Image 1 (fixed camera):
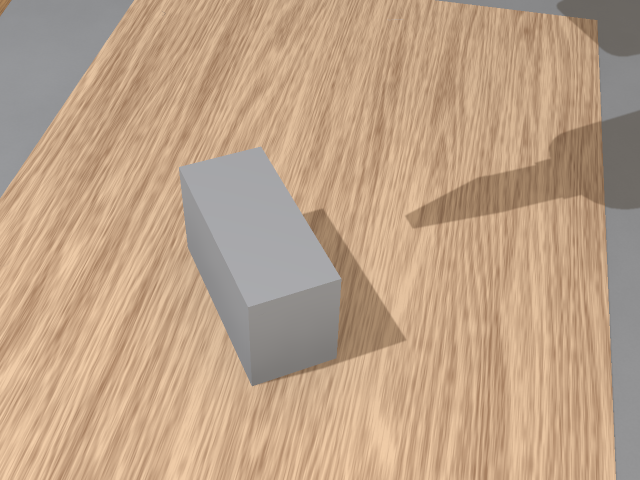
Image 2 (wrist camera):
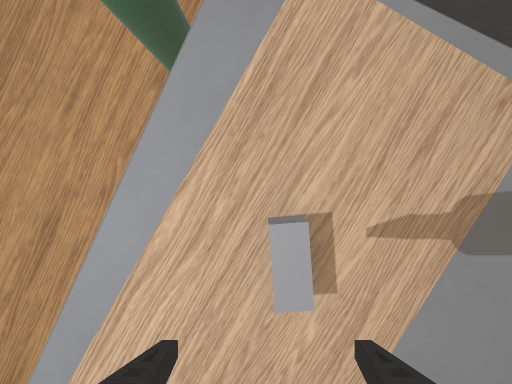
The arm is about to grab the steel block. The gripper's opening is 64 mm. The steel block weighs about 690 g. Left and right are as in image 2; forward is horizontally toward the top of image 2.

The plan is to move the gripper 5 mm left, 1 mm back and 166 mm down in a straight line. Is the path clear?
No.
